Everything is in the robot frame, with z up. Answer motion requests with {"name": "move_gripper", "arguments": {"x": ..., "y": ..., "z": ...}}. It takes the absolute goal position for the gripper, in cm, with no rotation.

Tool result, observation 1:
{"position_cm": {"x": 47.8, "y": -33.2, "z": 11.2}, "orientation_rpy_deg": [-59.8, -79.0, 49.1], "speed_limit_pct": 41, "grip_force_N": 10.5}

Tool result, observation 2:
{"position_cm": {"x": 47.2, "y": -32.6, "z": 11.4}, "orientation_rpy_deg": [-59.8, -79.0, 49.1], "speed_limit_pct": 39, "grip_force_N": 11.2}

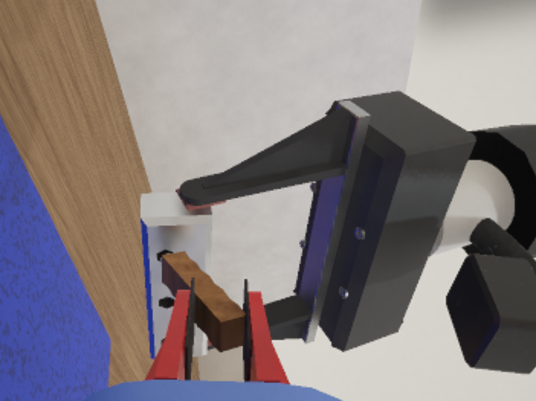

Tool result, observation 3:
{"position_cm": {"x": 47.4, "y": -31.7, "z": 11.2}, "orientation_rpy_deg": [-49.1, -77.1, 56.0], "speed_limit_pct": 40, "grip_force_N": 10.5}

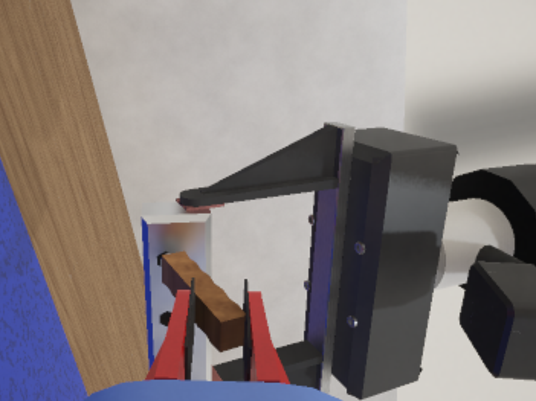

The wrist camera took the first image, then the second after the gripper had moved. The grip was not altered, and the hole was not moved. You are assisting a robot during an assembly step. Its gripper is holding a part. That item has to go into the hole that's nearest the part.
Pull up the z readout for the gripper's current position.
11.2
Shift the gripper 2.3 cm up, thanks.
{"name": "move_gripper", "arguments": {"x": 47.4, "y": -31.7, "z": 13.5}}
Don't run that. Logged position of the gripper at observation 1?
{"x": 47.8, "y": -33.2, "z": 11.2}
